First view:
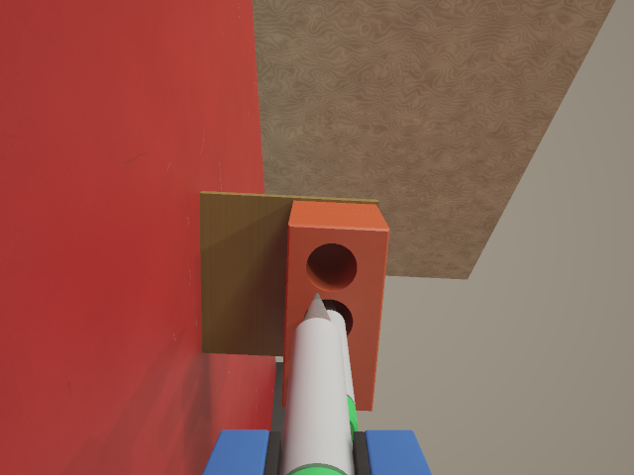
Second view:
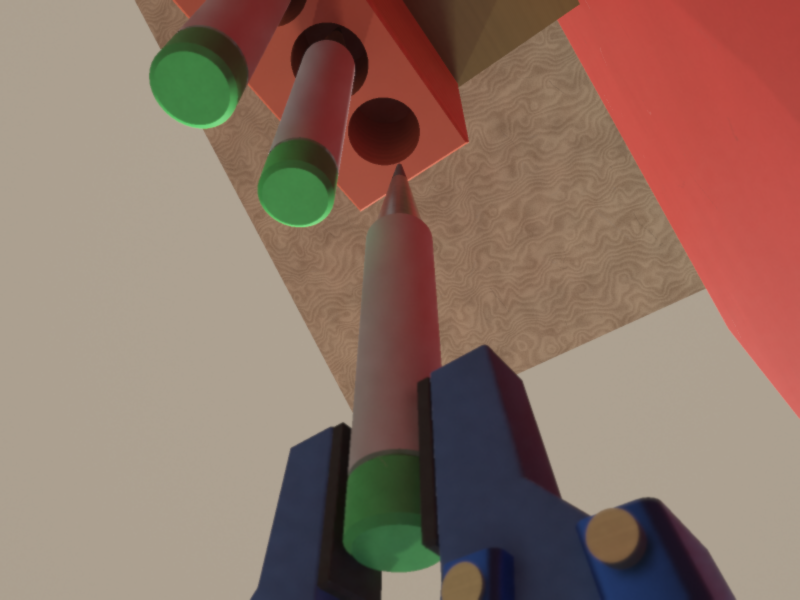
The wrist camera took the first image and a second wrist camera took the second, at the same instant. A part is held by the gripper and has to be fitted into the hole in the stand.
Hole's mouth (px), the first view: (331, 267)
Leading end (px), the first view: (316, 294)
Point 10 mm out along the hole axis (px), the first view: (332, 276)
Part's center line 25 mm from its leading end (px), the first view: (316, 327)
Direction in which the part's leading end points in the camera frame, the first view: [0.00, -0.28, 0.96]
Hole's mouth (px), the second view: (383, 132)
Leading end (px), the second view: (399, 166)
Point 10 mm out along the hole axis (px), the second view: (383, 148)
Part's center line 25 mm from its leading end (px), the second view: (399, 221)
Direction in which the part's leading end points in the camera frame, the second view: [0.00, -0.64, 0.76]
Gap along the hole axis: 27.5 mm
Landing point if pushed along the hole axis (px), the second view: (399, 119)
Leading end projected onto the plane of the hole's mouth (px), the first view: (316, 268)
